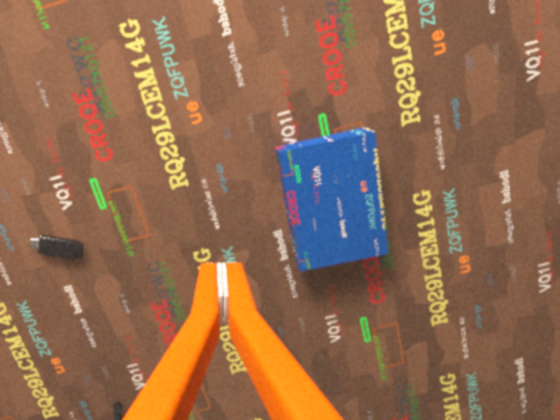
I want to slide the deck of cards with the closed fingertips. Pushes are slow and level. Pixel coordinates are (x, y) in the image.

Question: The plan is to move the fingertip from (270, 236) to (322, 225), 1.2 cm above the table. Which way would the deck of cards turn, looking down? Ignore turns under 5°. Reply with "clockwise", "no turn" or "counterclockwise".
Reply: counterclockwise
